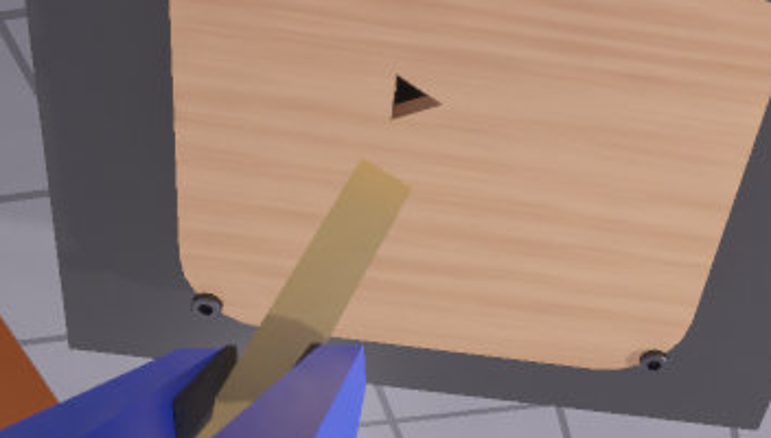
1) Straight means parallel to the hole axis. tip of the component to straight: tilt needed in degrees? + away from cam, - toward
+11°
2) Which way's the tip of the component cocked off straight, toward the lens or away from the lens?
Toward
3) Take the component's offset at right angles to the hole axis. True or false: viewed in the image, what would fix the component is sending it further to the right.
True
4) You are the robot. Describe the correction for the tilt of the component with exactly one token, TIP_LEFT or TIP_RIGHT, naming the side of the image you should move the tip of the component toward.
TIP_LEFT
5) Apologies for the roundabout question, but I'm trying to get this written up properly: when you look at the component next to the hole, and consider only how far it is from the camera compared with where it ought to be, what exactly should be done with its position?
Move it closer to the camera
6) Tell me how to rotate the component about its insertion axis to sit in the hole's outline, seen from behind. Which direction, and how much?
Clockwise, 12 degrees
